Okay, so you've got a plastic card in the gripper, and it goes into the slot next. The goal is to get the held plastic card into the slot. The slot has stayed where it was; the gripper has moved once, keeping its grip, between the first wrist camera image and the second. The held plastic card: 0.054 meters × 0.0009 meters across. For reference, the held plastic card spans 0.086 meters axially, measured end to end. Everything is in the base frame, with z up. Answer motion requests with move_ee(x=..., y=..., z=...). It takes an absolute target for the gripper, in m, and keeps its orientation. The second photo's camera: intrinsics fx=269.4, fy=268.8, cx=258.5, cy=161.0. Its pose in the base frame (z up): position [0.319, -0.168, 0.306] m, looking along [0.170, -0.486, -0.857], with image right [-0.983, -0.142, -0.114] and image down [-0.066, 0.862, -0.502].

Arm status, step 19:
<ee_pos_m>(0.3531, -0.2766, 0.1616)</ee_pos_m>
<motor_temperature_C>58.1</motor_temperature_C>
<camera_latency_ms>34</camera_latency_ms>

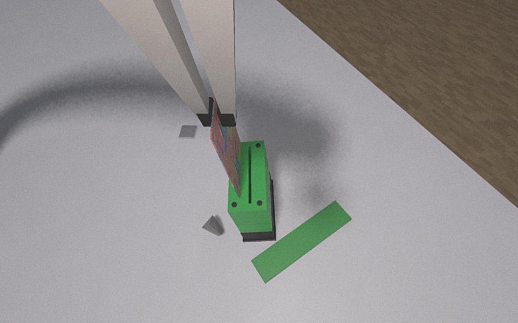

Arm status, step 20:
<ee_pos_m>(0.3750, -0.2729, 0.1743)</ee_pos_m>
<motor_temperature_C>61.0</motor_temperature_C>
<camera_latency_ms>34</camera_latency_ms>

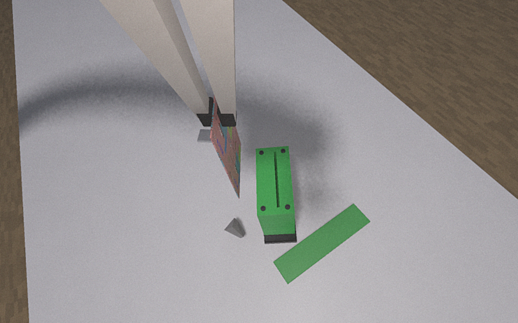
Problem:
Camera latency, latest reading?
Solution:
34 ms

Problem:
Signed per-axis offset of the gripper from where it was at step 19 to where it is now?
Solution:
(0.0219, 0.0037, 0.0127)
